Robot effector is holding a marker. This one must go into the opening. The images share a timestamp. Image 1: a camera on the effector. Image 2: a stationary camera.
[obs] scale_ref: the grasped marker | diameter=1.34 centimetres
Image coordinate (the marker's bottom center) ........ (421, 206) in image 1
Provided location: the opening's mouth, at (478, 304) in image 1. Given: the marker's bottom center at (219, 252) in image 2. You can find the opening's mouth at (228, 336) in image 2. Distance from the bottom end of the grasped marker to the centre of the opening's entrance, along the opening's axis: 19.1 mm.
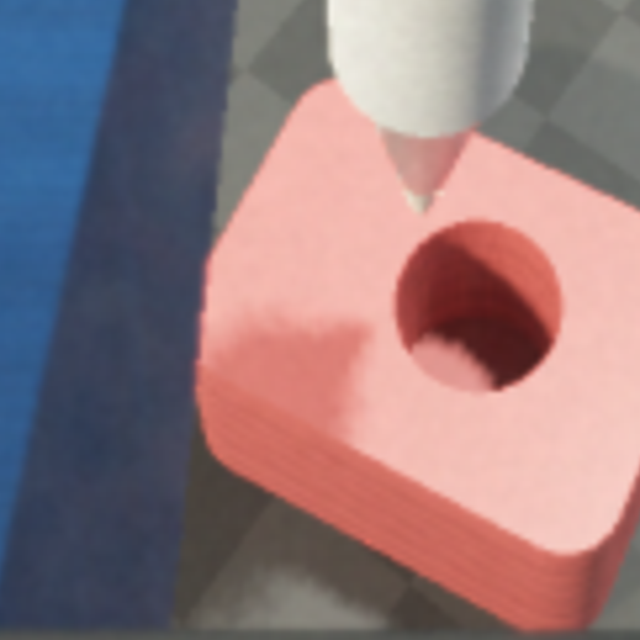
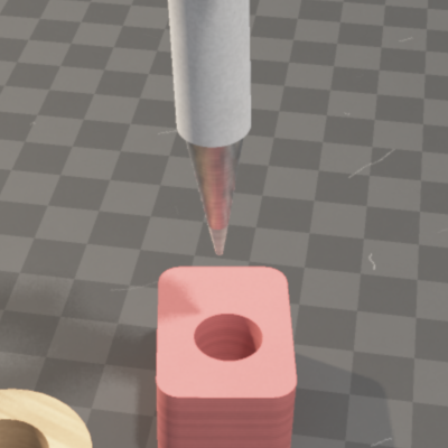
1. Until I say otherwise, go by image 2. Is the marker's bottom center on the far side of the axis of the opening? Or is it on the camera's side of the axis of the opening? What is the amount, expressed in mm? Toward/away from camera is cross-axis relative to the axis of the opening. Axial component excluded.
Far side, 4 mm
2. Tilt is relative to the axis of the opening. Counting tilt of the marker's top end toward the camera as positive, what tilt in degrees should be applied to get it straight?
-3°
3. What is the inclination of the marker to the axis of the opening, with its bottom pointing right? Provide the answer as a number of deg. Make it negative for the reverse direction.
+3
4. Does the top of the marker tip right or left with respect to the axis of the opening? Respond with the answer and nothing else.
Left
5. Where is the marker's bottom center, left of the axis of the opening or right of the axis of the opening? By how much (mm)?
Left, 2 mm
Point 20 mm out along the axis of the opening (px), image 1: (481, 201)
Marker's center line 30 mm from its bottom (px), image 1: (428, 47)
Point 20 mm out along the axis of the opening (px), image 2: (230, 262)
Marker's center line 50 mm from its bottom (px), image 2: (210, 36)
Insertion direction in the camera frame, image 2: [0.00, 0.75, 0.66]
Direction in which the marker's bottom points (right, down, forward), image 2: [0.06, 0.72, 0.69]
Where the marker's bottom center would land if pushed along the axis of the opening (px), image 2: (217, 322)
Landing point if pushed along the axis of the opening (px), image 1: (422, 304)
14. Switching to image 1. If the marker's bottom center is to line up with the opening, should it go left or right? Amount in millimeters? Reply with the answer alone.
Right, 5 mm
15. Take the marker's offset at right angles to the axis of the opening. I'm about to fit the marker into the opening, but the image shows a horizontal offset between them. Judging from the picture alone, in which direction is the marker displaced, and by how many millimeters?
Left, 5 mm.
